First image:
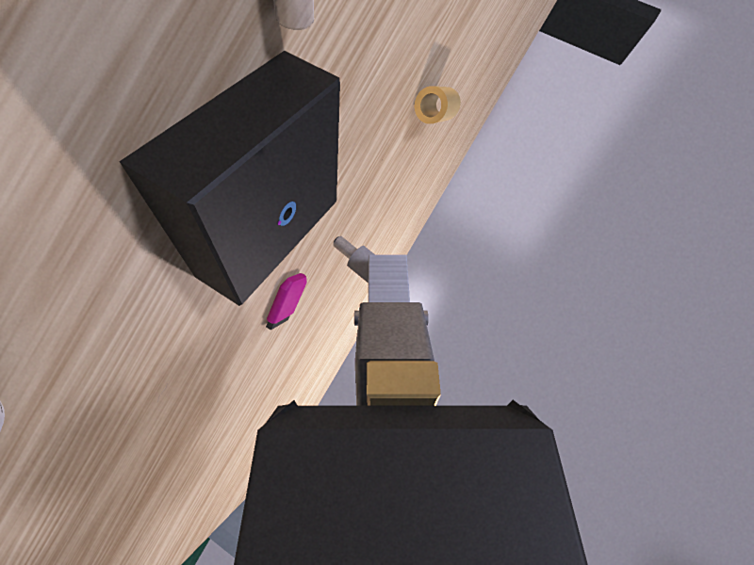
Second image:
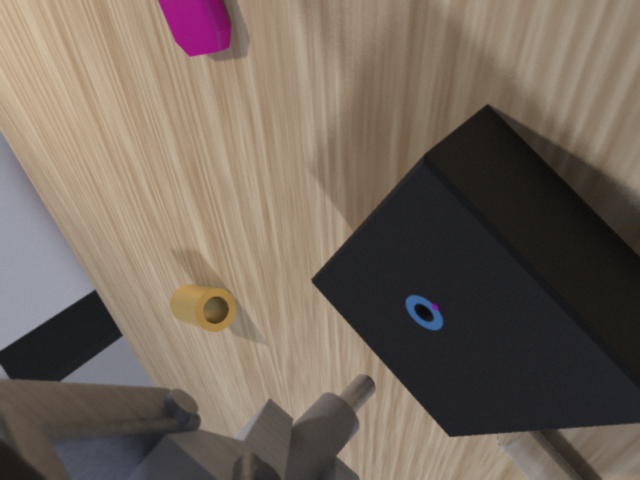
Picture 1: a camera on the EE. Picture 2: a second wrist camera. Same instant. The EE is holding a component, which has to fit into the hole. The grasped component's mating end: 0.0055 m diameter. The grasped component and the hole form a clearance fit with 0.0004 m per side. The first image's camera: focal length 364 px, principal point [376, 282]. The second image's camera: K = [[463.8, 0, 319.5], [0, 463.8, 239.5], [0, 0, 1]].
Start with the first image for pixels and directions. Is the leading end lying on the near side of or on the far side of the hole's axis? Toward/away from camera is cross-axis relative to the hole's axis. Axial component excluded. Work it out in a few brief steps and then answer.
The first image: leading end at [336, 240], hole at [287, 213]
The second image: leading end at [368, 381], hole at [423, 312]
Let g be the gap along the axis, d the offset away from the first image's camera, and s the offset downward in the first image
s ≈ -0.7 mm
In the first image it looks 22.0 mm out along the axis: 0.9 g + 0.44 d = 22.0
In the second image it looks 1.1 mm across the axis (right is positive): -0.94 d - 0.33 s = 1.1
Solving: g = 24.9 mm, d = -0.9 mm
Answer: near side
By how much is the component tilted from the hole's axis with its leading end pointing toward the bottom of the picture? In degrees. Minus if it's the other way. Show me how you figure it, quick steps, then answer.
Leading end at [336, 240]
10 mm back along its center line: [354, 254]
If it were straight, that would be at [356, 251]
The difference has a component of 3.6 px toward the bottom of the picture
At about 2.43 px/mm, that's 3.6 / 2.43 = 1.5 mm
Its tail end leans asin(1.5 / 10) = 9° that way, so its leading end points toward the top of the picture
Answer: -9
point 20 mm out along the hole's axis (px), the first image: [326, 236]
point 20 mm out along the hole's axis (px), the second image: [378, 363]
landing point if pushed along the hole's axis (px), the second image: [426, 316]
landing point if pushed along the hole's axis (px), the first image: [287, 211]
